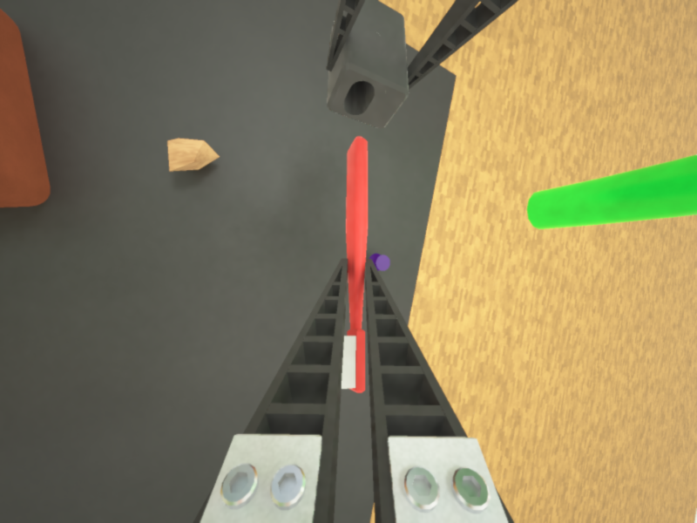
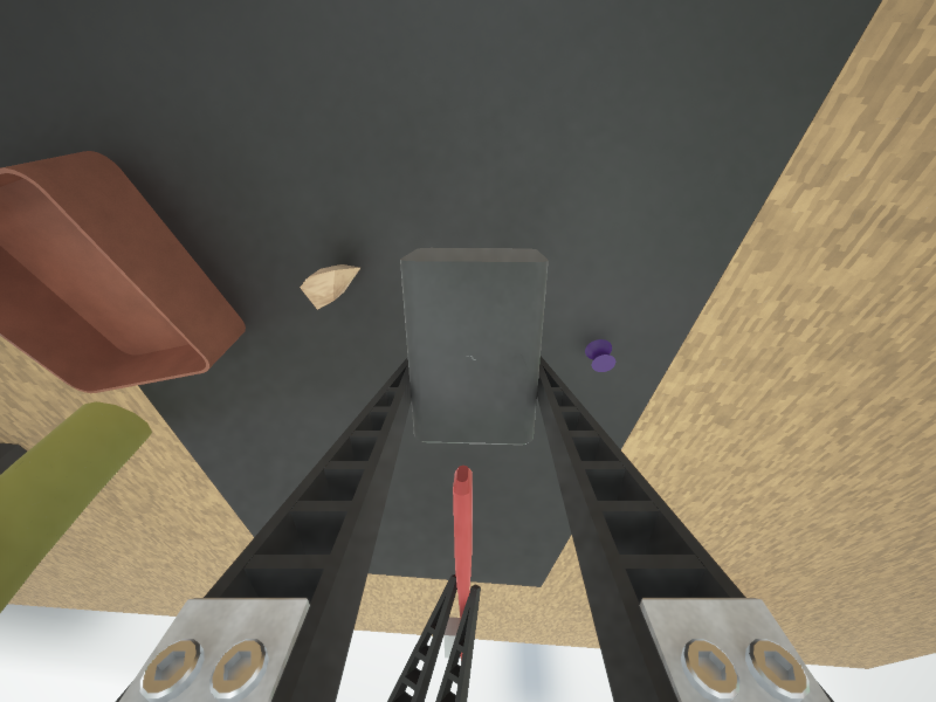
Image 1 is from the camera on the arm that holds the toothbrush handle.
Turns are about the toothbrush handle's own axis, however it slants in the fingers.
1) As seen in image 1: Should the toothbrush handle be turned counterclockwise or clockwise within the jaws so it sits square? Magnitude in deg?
25 degrees counterclockwise

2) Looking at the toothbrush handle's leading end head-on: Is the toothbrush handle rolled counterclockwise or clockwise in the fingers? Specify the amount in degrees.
25 degrees counterclockwise

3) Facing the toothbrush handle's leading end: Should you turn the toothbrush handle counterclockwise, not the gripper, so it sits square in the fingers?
No

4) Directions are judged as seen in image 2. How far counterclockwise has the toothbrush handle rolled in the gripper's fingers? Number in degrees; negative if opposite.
+25
